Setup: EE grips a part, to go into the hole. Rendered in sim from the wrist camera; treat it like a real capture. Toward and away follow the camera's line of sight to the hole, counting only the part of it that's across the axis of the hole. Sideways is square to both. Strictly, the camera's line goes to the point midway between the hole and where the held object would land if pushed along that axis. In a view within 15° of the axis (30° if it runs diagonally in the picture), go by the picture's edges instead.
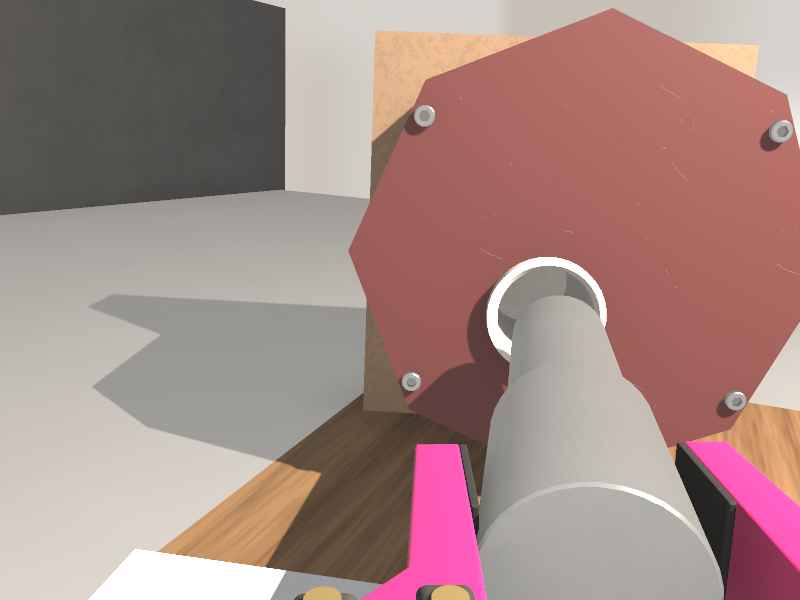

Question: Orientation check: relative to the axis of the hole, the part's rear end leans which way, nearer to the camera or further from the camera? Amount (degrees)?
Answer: 4° nearer
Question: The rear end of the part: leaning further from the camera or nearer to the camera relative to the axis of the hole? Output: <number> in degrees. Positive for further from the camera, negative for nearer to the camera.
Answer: -4
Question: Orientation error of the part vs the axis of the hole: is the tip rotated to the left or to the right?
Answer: Right
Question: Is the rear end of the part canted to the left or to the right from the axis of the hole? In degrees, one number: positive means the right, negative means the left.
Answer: -6
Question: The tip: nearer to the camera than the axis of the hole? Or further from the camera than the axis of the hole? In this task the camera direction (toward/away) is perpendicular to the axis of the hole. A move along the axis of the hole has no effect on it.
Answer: Further
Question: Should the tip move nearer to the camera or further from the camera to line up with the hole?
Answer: Nearer
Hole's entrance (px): (546, 317)
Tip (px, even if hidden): (558, 338)
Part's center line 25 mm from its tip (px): (561, 362)
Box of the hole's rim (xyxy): [497, 270, 595, 363]
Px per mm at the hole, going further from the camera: 2.8
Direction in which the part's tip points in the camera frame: [0.18, -0.23, 0.96]
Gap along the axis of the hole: 11 mm
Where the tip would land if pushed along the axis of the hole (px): (553, 329)
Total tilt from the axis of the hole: 7°
